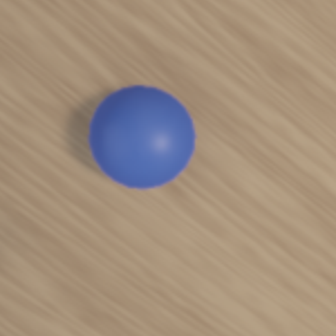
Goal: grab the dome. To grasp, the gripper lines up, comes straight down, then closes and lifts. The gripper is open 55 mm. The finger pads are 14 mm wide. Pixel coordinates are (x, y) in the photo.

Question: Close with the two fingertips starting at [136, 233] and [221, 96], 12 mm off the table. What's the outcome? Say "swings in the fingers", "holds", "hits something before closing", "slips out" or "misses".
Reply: slips out
